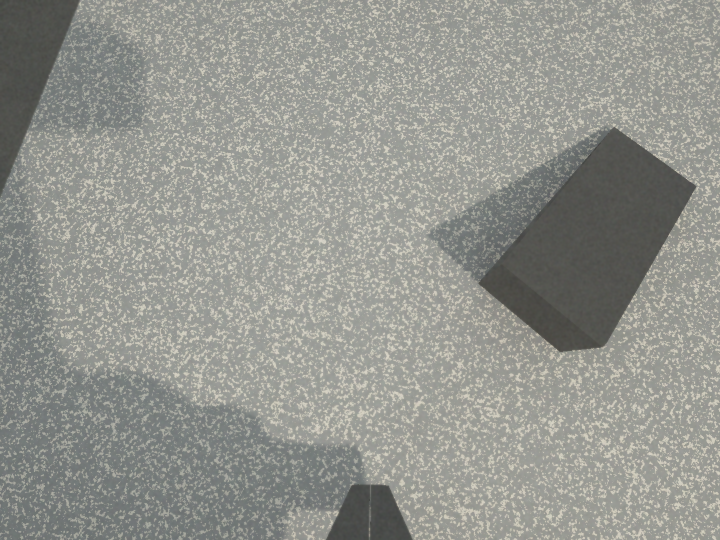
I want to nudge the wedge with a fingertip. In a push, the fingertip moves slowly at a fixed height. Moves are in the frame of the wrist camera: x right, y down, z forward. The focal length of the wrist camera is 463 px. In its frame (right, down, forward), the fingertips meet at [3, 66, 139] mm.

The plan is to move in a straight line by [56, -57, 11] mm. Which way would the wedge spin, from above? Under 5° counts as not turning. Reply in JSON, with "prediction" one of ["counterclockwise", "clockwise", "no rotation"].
{"prediction": "no rotation"}

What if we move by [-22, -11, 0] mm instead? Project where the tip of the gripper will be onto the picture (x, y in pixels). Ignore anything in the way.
[298, 452]
